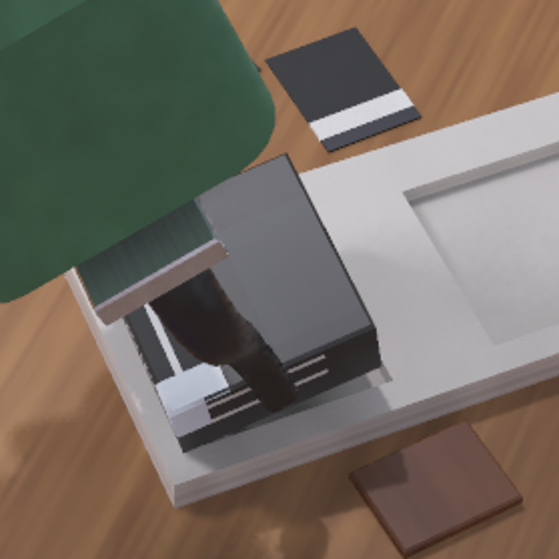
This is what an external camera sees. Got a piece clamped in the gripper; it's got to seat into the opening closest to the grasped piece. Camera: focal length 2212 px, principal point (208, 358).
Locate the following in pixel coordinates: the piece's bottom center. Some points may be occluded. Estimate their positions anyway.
(241, 323)
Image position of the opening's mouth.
(249, 332)
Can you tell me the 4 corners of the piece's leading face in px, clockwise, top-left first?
(110, 281), (294, 202), (377, 366), (186, 450)
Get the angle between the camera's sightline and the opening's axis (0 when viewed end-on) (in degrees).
36
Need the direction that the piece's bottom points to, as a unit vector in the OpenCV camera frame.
[0.13, 0.41, 0.90]
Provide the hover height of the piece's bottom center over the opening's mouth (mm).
7
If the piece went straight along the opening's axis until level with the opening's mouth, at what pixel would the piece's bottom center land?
(240, 343)
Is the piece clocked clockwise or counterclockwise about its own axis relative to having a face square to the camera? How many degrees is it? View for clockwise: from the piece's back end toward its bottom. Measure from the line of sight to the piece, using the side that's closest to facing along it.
9° counterclockwise
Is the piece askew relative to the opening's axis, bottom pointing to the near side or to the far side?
far side
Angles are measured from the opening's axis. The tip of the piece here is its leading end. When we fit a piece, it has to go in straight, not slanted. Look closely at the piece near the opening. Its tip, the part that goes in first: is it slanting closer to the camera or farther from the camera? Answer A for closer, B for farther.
B
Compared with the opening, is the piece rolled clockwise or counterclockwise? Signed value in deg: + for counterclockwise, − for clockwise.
0
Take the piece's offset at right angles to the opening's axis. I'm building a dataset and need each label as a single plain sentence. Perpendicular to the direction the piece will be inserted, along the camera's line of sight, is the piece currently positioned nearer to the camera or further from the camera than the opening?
It is positioned nearer to the camera.
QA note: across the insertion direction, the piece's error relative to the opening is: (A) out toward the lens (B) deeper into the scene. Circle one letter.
A
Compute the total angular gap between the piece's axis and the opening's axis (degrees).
13
